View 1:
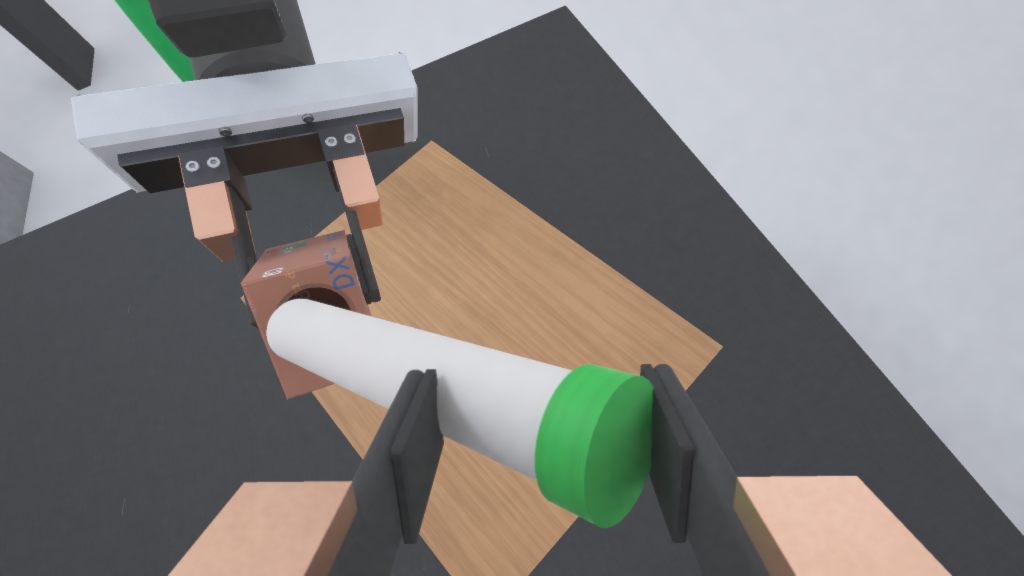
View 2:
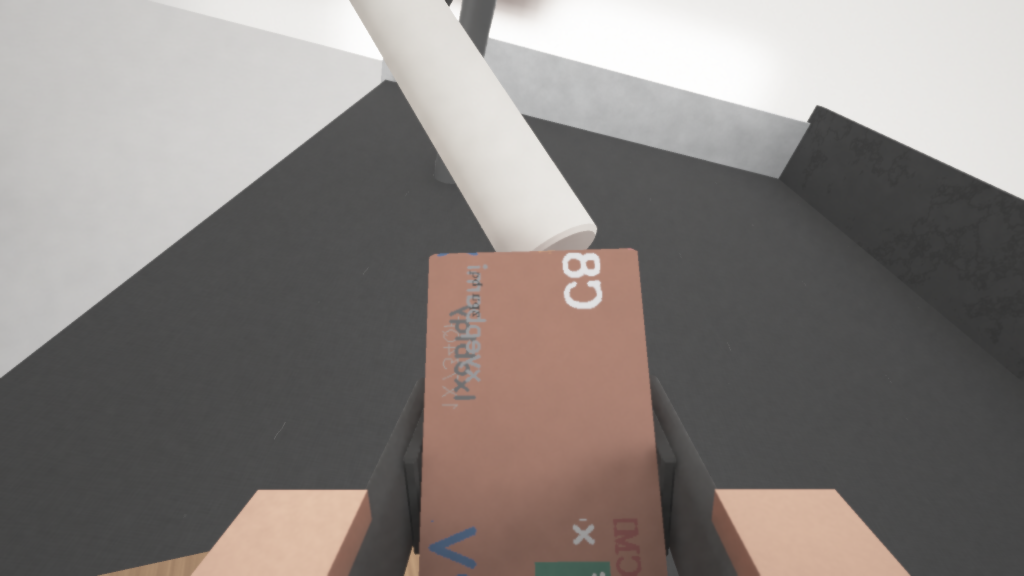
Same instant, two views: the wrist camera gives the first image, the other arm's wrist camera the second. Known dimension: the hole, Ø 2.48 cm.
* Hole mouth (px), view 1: (317, 320)
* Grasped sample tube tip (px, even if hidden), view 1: (297, 329)
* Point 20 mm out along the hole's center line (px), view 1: (315, 339)
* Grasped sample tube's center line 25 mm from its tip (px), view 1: (332, 341)
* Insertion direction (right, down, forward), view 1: [-0.35, -0.24, 0.91]
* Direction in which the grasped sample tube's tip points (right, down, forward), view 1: [-0.74, -0.11, 0.66]
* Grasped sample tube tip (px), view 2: (556, 257)
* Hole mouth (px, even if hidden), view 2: (529, 281)
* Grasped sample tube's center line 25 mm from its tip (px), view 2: (503, 172)
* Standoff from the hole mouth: 5.2 mm
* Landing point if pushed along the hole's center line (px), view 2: (557, 280)
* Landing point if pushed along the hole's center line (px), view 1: (298, 324)
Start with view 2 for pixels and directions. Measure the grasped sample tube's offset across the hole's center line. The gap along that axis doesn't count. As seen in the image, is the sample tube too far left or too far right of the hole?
Too far right
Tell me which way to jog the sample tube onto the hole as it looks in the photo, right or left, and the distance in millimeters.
Left, 6.3 millimeters
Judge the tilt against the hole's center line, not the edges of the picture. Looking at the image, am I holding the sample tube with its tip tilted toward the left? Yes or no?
No
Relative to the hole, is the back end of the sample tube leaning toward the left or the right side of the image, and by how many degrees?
Toward the left side, 28.1 degrees
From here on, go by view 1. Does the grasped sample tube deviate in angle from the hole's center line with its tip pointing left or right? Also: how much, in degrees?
Left, 26.0°
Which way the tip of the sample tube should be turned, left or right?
It should be turned to the right.
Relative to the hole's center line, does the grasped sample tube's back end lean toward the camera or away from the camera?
Toward
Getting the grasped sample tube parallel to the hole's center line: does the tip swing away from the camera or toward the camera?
Toward
